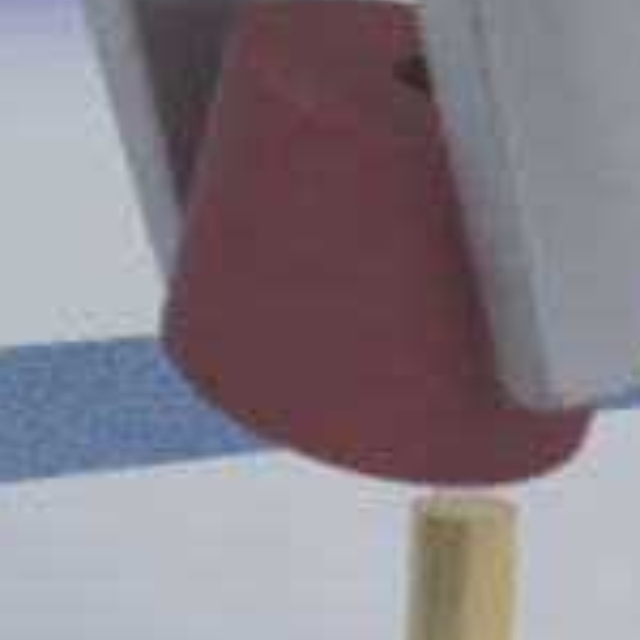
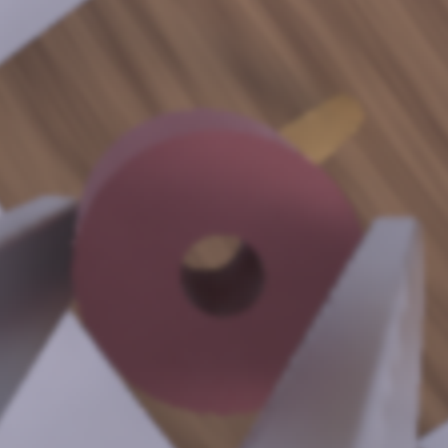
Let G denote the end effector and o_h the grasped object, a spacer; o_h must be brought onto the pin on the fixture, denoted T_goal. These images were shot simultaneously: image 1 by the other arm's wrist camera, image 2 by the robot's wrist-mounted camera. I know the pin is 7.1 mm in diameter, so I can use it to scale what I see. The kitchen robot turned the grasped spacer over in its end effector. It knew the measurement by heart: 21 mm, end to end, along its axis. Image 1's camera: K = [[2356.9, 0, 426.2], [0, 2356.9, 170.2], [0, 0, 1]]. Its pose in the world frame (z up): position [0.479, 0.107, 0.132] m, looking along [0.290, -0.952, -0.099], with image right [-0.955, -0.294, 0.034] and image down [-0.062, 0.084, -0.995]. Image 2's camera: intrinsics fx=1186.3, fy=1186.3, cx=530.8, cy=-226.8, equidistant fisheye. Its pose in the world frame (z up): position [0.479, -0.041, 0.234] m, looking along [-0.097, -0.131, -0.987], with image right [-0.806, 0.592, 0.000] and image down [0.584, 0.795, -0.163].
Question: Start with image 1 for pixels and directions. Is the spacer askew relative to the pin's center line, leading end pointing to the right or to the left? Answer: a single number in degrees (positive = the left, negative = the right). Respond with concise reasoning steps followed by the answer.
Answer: Leading end at (374, 371)
10 mm back along its center line: (413, 236)
If it were straight, that would be at (379, 220)
The difference has a component of 34.8 px to the right
At about 15.48 px/mm, that's 34.8 / 15.48 = 2.2 mm
Its back end leans asin(2.2 / 10) = 13° that way, so its leading end points to the left
Answer: +13
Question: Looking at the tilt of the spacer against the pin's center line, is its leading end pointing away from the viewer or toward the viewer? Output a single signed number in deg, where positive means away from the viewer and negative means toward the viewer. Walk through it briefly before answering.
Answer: If it were straight, the spacer would be seen about 79° from end-on
It's seen about 64° from end-on
Its back end leans 79 - 64 = 15° toward the viewer, so its leading end points away from the viewer
Answer: +15
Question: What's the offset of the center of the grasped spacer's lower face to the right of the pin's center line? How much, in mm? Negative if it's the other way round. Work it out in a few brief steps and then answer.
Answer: Leading end at (374, 371), pin at (463, 505)
Gap along the axis ≈ 8.6 mm
Pushed straight on, it lands at (370, 501)
Its miss has a component of 93.3 px to the left
Scale that way ≈ 15.18 px/mm
Offset = 93.3 / 15.18 = 6.1 mm
Answer: -6.1
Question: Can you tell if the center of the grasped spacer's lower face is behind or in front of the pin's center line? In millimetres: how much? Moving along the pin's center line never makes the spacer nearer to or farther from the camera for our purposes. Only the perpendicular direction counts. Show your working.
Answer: Image 1: leading end at (374, 371), pin at (463, 505)
Image 2: leading end at (204, 233), pin at (254, 181)
Let g be the gap along the axis, d the offset away from image 1's camera, and s the offset to the right in image 1
s ≈ -6.1 mm
In image 1 it looks 8.4 mm out along the axis: 0.97 g + 0.24 d = 8.4
In image 2 it looks 1.3 mm across the axis (down is positive): -0.97 d - 0.25 s = 1.3
Solving: g = 8.6 mm, d = 0.2 mm
Answer: 0.2 mm behind
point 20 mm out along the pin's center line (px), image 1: (474, 203)
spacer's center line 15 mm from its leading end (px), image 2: (217, 263)
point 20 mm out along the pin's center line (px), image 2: (210, 214)
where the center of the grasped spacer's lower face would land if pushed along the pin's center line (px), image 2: (223, 218)
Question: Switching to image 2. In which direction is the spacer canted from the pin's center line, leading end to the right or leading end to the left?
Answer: left
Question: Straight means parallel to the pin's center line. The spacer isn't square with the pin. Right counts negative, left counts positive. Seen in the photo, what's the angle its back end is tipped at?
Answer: -20°
